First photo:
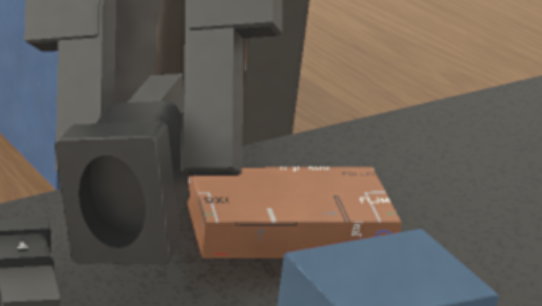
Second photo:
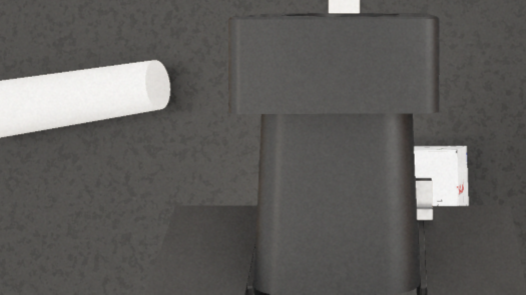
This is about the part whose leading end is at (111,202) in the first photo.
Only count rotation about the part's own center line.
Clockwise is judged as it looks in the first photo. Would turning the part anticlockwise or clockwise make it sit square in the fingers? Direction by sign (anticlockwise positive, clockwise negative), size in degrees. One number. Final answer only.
0

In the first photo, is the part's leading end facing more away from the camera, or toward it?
Toward

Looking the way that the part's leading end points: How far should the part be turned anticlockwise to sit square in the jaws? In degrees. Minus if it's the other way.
0
